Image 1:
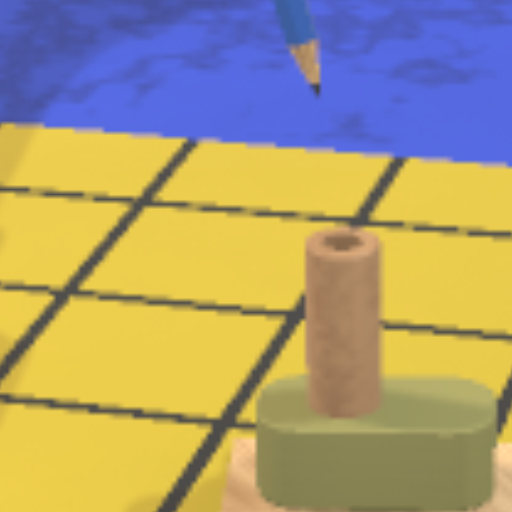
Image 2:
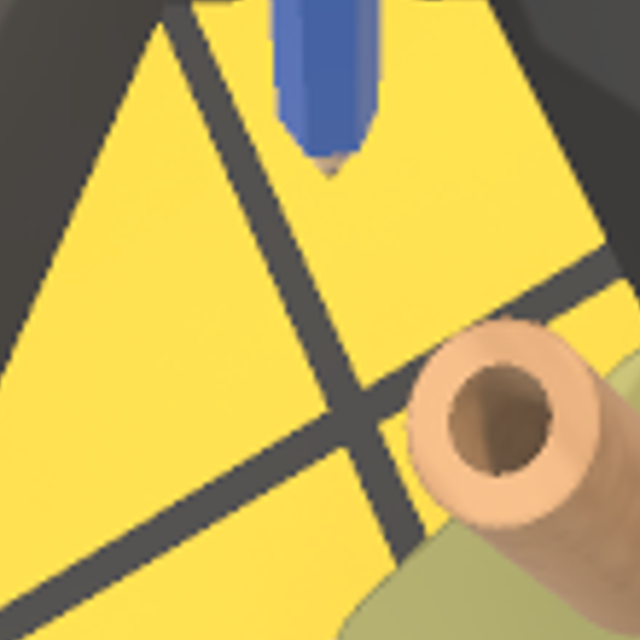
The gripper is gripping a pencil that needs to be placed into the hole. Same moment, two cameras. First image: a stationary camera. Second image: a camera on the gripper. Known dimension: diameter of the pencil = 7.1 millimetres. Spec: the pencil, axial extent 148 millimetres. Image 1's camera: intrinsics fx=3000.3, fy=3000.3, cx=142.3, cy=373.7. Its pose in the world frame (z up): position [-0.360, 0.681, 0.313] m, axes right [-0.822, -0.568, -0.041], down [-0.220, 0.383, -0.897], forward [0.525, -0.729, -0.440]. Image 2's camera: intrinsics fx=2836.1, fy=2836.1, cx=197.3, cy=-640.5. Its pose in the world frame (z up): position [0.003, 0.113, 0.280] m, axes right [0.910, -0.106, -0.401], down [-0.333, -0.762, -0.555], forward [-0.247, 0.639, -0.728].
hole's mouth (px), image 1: (342, 242)
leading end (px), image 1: (319, 96)
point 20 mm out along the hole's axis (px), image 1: (341, 153)
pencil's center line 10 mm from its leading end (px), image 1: (304, 49)
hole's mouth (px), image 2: (499, 419)
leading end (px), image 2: (329, 173)
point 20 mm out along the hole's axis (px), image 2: (412, 342)
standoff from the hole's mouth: 34.9 mm
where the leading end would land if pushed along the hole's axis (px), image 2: (488, 323)
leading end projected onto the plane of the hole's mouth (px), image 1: (321, 254)

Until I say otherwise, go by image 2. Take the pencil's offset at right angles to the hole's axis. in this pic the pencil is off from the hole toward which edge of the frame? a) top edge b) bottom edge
a

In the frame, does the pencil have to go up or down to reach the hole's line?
It has to go down in the frame.

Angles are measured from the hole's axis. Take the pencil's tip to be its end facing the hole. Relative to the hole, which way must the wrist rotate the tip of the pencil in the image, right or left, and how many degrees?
Right, 21 degrees

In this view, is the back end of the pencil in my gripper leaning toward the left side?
No

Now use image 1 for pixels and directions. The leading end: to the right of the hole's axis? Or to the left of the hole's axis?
left

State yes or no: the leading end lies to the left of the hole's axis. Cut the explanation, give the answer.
yes
